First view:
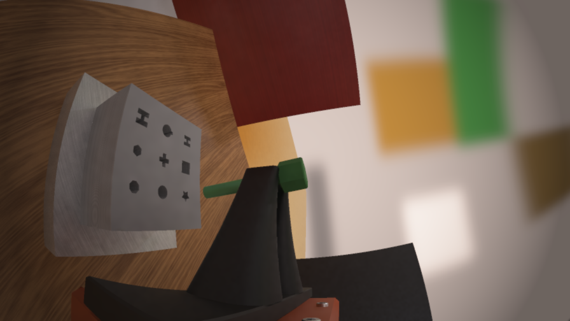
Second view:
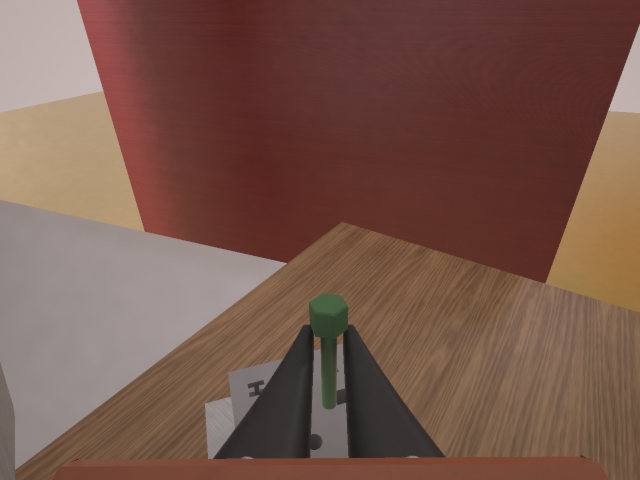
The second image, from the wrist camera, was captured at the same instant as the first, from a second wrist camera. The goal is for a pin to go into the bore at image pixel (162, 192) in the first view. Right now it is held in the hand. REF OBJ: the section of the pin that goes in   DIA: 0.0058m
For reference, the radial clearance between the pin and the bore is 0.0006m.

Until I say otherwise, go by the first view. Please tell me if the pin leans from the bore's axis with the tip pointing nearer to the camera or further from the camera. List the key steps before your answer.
Tip at (206, 192)
30 mm back along its center line: (266, 180)
If it were straight, that would be at (266, 186)
The difference has a component of 0.9 px further from the camera
At about 0.73 px/mm, that's 0.9 / 0.73 = 1.2 mm
Its tail end leans asin(1.2 / 30) = 2° that way, so its tip points nearer to the camera
Answer: nearer

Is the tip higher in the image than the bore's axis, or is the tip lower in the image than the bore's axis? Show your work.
Tip at (206, 192), bore at (162, 192)
Gap along the axis ≈ 23.9 mm
Pushed straight in, it lands at (171, 195)
Its miss has a component of 4.1 px toward the bottom of the picture
Scale that way ≈ 1.94 px/mm
Offset = 4.1 / 1.94 = 2.1 mm
Answer: lower

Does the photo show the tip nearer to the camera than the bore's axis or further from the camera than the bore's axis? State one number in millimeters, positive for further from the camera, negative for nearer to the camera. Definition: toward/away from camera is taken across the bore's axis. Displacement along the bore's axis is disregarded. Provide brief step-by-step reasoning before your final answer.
The first view: tip at (206, 192), bore at (162, 192)
The second view: tip at (329, 403), bore at (314, 441)
Let g be the gap along the axis, d the offset away from the first view's camera, and s the offset downward in the first view
s ≈ 2.1 mm
In the first view it looks 20.7 mm out along the axis: 0.68 g + 0.73 d - 0.01 s = 20.7
In the second view it looks 6.4 mm across the axis (right is positive): 0.91 d + 0.4 s = 6.4
Solving: g = 23.9 mm, d = 6.1 mm
Answer: 6.1
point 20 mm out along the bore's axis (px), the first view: (191, 189)
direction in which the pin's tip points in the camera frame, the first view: [-0.96, 0.22, 0.16]
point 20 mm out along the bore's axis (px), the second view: (313, 411)
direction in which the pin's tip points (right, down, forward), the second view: [0.01, 0.90, 0.44]
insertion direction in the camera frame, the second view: [0.01, 0.86, 0.52]
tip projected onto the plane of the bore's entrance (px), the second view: (329, 439)
